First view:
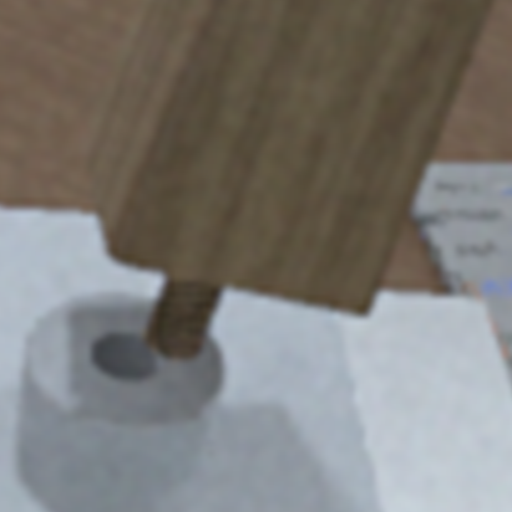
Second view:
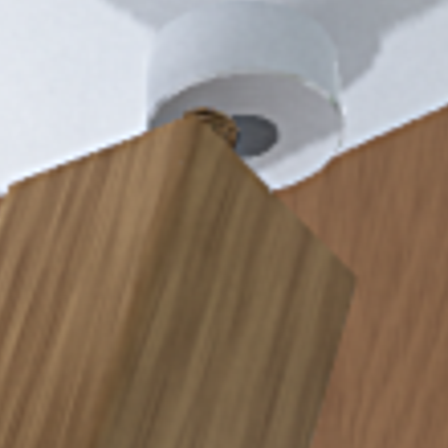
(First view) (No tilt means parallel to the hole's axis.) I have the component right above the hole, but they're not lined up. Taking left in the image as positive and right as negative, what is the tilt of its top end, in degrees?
-9°
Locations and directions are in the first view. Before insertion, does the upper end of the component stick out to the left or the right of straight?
right
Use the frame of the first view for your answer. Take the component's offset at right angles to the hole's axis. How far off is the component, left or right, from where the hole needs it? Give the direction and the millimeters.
3.9 mm right
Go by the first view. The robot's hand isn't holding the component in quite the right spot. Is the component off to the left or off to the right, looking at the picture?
It's off to the right.
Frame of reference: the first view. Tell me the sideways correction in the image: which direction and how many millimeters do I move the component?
Left, 3.9 mm
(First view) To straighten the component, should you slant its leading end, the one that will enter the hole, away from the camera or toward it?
away
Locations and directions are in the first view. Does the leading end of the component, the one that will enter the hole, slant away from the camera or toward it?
toward
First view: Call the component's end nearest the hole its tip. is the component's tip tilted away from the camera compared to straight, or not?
no
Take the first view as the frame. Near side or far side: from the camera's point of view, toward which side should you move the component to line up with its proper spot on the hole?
Near side
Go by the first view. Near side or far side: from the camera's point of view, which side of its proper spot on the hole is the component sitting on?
Far side
